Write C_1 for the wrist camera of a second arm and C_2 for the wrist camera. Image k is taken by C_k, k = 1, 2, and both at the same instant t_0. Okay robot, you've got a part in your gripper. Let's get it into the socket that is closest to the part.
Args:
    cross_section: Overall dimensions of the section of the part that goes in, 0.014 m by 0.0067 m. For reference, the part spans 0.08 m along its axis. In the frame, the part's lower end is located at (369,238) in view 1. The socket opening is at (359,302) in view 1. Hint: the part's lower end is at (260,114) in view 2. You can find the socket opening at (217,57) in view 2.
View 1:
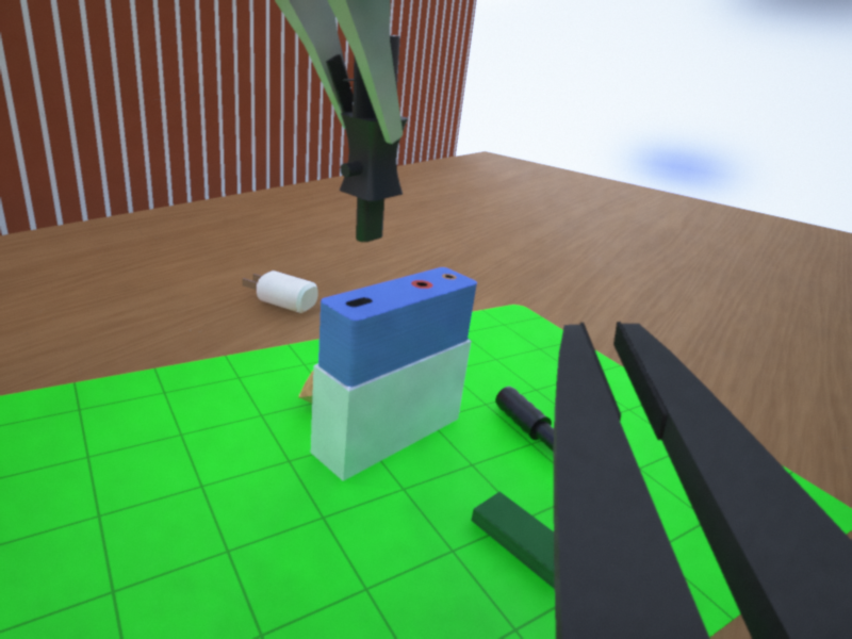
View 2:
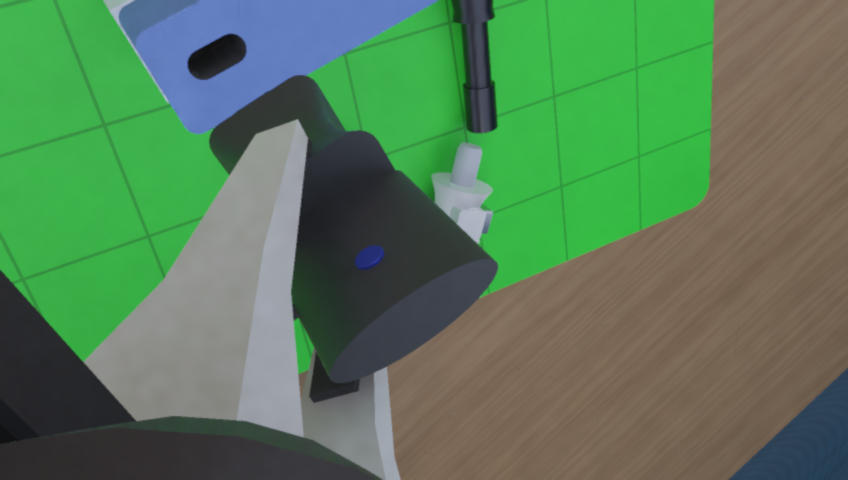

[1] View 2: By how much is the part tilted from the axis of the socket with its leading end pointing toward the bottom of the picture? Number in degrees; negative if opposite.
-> -1

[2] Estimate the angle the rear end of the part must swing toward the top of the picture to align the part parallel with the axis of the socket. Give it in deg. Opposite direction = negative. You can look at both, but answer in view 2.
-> 1

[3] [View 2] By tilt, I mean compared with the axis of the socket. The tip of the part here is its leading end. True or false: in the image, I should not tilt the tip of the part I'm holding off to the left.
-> False

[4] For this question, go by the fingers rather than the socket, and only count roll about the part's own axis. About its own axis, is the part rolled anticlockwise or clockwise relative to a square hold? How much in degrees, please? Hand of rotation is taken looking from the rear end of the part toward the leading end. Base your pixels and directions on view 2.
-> Anticlockwise, 5 deg

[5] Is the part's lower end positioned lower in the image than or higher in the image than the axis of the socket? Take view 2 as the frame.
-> Lower

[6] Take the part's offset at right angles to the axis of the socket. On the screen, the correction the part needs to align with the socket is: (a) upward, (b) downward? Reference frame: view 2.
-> (a) upward

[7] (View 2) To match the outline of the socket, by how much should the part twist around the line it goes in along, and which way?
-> Clockwise, 5°.

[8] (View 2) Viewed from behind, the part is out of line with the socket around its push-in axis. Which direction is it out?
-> Counterclockwise
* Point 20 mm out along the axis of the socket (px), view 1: (362,262)
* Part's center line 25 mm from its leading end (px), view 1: (371,181)
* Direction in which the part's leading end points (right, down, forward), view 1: [-0.09, 0.88, 0.46]
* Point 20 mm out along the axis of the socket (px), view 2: (237,77)
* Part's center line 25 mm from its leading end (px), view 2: (292,157)
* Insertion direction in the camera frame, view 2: [-0.42, -0.40, 0.81]
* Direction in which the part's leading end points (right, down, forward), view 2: [-0.39, -0.42, 0.82]
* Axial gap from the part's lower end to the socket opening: 32.9 mm
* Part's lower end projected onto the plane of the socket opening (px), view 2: (224,75)
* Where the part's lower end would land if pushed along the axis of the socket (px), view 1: (364,306)

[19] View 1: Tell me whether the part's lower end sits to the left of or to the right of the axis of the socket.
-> Right

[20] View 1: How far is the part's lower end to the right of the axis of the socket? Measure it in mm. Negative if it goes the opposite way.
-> 2.4
